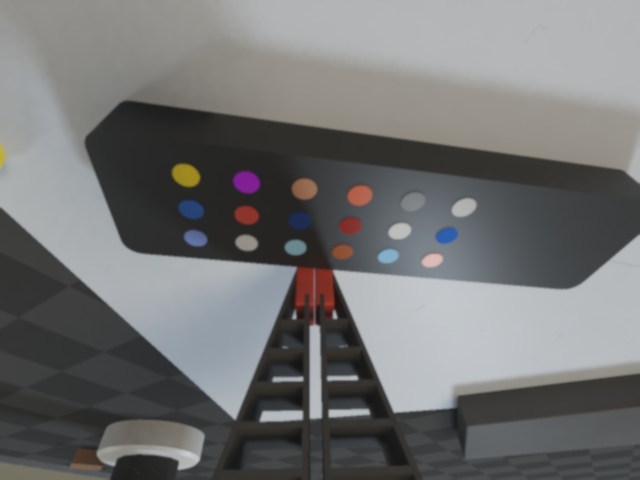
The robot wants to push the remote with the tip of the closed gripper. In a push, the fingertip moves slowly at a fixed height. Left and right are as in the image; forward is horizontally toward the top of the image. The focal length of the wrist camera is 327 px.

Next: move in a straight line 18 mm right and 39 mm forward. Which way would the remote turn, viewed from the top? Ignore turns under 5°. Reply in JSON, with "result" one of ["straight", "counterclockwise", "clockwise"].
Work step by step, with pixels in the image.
The push goes from (314, 266) to (367, 187).
In the image, it goes mostly up.
The center of mass is at (383, 211). Projected to the push's height, it's at (382, 207).
The push's line passes left of the center of mass.
Pushing up, left of the center of mass, turns it clockwise.
Answer: {"result": "clockwise"}
